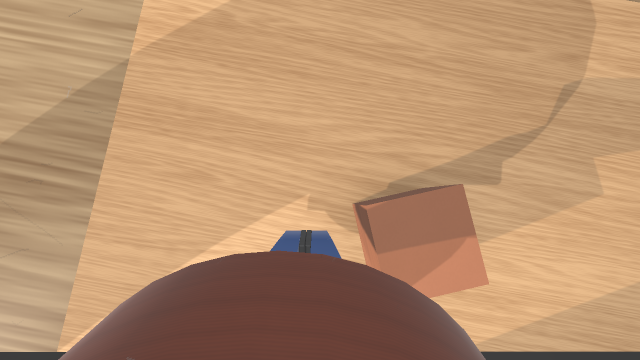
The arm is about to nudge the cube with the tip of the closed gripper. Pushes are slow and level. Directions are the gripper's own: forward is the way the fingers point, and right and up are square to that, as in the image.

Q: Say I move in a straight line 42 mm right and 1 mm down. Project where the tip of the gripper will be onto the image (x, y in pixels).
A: (397, 238)

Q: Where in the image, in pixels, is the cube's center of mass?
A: (408, 237)

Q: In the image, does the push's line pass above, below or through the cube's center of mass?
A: Through it

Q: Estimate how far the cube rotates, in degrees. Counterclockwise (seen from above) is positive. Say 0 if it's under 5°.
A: 0

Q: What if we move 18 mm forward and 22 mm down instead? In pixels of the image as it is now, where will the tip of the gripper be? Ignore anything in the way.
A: (308, 260)

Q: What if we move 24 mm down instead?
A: (306, 282)
